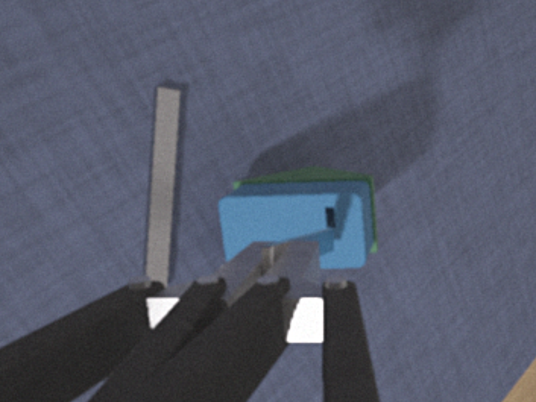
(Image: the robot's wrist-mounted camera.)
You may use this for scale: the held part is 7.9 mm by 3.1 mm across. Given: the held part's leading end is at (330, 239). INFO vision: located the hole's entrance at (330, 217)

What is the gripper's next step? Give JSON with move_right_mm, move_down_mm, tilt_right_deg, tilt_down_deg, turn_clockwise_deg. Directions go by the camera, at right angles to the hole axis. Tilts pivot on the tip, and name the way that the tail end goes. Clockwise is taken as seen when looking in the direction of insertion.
{"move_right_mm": -0.5, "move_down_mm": -7.2, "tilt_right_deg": 1, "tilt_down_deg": 13, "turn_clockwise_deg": -2}
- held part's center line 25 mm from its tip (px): (314, 245)
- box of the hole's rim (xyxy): [324, 206, 335, 228]
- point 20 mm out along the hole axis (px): (319, 232)
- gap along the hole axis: 5 mm
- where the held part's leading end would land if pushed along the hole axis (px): (332, 235)
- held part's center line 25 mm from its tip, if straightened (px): (315, 261)
